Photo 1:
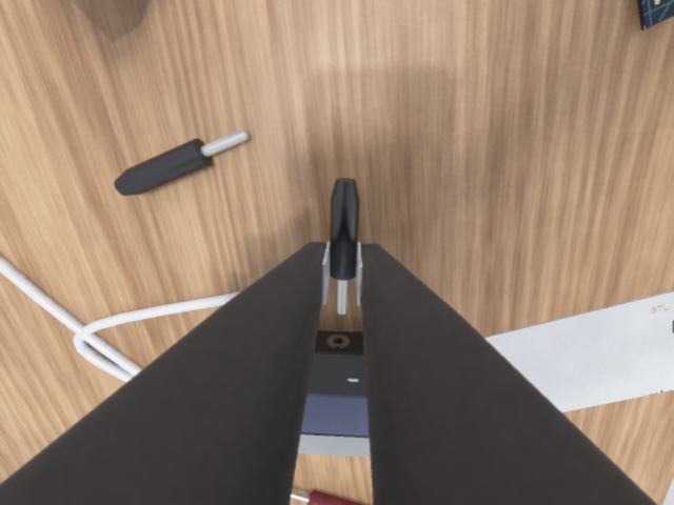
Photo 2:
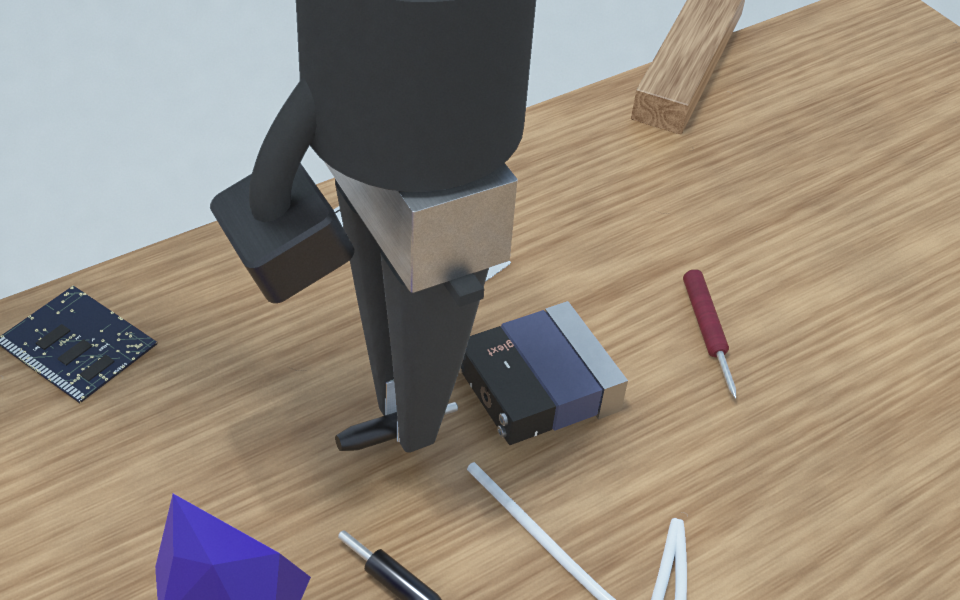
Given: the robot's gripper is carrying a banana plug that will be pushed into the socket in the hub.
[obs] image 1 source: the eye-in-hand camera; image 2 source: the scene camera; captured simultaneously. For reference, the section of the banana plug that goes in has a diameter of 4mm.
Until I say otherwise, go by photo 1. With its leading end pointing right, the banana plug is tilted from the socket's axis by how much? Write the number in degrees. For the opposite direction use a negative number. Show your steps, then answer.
Leading end at (341, 312)
50 mm back along its center line: (345, 192)
If it were straight, that would be at (344, 191)
The difference has a component of 0.6 px right
At about 2.82 px/mm, that's 0.6 / 2.82 = 0.2 mm
Its tail end leans asin(0.2 / 50) = 0° that way
Final answer: 0

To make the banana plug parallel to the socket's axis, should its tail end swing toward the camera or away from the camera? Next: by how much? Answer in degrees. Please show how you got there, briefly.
Leading end at (341, 312)
50 mm back along its center line: (345, 192)
If it were straight, that would be at (344, 191)
The difference has a component of 1.2 px toward the camera
At about 0.48 px/mm, that's 1.2 / 0.48 = 2.5 mm
Its tail end leans asin(2.5 / 50) = 3° that way, so its leading end points away from the camera
Final answer: away, 3°

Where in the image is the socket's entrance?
(338, 341)

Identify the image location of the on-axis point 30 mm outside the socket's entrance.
(339, 277)

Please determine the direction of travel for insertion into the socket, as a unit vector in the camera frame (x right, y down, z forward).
[-0.02, 0.94, 0.35]

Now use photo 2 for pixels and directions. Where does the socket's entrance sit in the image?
(485, 397)

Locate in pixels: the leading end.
(456, 406)

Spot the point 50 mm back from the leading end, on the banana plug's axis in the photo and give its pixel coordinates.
(348, 440)

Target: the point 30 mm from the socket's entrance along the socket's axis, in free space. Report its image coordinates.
(422, 419)

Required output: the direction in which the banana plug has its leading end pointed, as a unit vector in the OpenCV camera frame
[0.88, -0.24, 0.40]

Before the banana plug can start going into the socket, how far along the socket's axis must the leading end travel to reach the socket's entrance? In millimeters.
13.4 mm

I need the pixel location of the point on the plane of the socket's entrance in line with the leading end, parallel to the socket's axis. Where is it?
(484, 396)

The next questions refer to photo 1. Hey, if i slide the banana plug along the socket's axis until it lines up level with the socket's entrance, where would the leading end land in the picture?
(341, 340)
